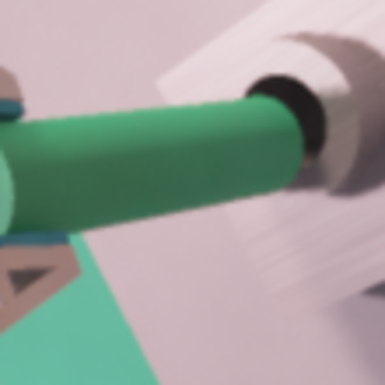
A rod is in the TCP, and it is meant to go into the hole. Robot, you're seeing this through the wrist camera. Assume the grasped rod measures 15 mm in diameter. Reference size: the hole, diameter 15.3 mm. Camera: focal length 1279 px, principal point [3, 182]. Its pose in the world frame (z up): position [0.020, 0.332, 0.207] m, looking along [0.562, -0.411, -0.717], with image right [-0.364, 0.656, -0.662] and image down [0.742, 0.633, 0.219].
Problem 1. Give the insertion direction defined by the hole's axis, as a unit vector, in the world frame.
[0.00, 0.00, -1.00]
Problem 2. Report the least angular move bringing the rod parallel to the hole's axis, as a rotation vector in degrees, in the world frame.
[-6, 4, 0]
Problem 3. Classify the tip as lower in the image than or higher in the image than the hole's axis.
Lower
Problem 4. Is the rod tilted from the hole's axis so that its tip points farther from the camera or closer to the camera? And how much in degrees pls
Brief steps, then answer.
If it were straight, the rod would be seen about 33° from end-on
It's seen about 34° from end-on
Its tail end leans 34 - 33 = 1° farther from the camera, so its tip points closer to the camera
Answer: Closer, 1 degree
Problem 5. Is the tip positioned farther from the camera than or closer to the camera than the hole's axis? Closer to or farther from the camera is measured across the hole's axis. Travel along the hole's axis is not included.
Farther
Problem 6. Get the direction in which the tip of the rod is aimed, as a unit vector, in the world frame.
[0.06, 0.10, -0.99]
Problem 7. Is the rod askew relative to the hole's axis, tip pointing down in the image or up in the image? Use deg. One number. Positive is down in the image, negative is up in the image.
+7
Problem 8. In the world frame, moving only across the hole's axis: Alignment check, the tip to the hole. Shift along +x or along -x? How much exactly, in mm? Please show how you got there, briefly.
Move down in the image ≈ -2.1 mm, along [0.54, 0.84, 0.00]
Move farther from the camera ≈ -3.2 mm, along [0.84, -0.54, 0.00]
x: -2.1 × 0.54 + -3.2 × 0.84 = -3.8 mm
Answer: -x, 3.8 mm
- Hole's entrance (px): [281, 123]
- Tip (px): [259, 146]
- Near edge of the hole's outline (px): [323, 106]
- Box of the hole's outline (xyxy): [237, 73, 327, 172]
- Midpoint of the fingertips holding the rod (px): [28, 181]
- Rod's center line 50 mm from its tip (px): [31, 181]
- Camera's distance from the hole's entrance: 19.7 cm
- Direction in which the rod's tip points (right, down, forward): [0.70, -0.10, 0.70]
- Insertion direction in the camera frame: [0.66, -0.22, 0.72]
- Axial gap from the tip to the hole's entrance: 2.8 mm
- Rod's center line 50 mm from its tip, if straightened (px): [48, 227]
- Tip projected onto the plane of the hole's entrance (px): [269, 142]
